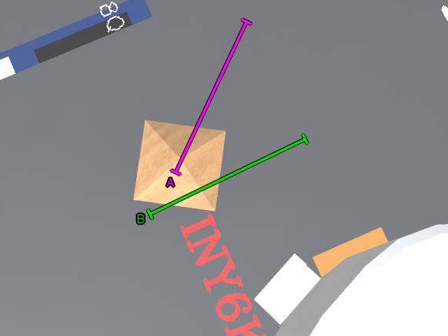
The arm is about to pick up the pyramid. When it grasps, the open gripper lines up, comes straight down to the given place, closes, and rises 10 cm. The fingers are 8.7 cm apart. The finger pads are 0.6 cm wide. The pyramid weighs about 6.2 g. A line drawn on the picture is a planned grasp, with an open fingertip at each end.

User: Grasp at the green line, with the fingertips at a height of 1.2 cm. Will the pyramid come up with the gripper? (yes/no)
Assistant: no
